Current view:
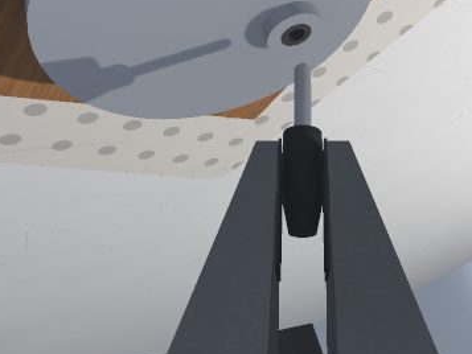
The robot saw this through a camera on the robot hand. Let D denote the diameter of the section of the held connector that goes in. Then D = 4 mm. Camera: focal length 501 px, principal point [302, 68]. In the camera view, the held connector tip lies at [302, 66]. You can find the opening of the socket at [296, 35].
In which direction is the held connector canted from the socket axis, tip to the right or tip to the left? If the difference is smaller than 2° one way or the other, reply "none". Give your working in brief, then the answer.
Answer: Tip at [302, 66]
30 mm back along its center line: [302, 185]
If it were straight, that would be at [352, 175]
The difference has a component of 49.4 px to the left
At about 4.72 px/mm, that's 49.4 / 4.72 = 10.5 mm
Its tail end leans asin(10.5 / 30) = 20° that way, so its tip points to the right
Final answer: right
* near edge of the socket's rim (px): [293, 30]
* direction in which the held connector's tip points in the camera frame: [0.00, -0.84, 0.55]
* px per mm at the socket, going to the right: 3.9
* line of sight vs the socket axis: 54°
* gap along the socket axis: 9.4 mm
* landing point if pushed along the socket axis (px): [289, 38]
